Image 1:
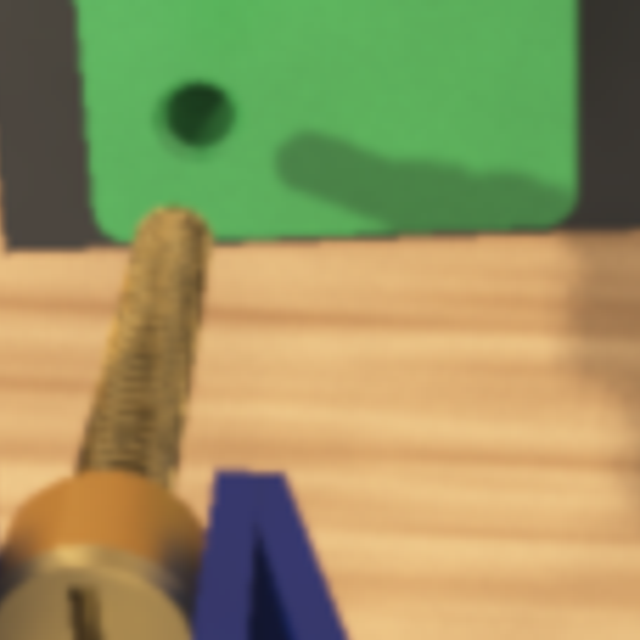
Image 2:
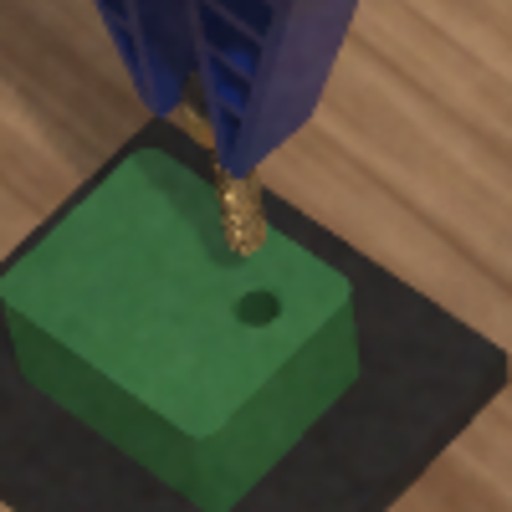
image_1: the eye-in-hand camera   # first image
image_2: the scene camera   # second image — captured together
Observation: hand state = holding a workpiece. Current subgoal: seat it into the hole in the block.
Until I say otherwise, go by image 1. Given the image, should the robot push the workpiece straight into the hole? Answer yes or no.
Yes. It's lined up and straight, so push it straight in.
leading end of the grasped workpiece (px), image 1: (174, 239)
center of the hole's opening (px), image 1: (198, 120)
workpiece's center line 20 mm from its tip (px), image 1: (134, 433)
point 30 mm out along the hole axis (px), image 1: (151, 347)
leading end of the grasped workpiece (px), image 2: (246, 236)
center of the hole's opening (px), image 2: (257, 304)
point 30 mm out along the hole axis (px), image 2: (238, 188)
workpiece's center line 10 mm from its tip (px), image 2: (239, 197)
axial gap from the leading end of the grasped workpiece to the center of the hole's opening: 17.8 mm
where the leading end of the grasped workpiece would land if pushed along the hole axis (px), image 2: (257, 304)
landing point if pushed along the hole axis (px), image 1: (199, 120)
